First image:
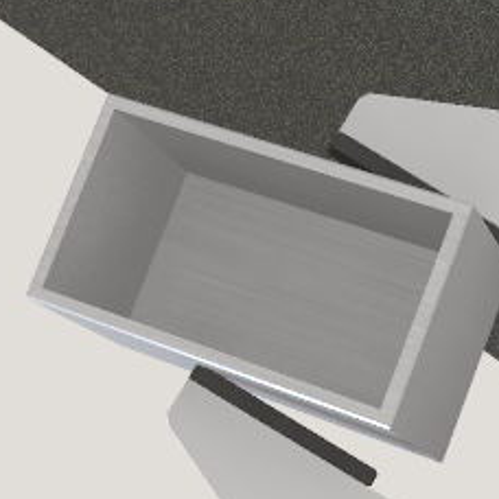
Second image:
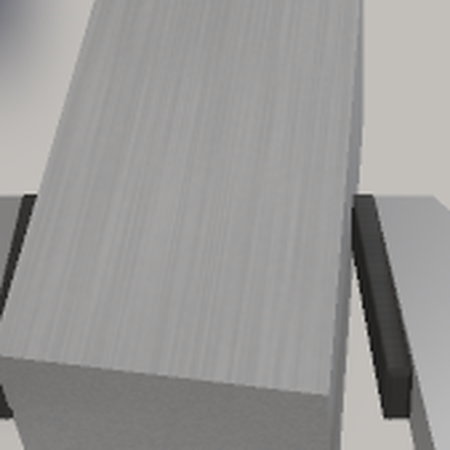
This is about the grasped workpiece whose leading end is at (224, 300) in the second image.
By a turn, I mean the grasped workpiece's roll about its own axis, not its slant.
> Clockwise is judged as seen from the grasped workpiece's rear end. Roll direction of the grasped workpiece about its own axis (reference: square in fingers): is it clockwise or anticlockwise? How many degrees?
Clockwise, 9°
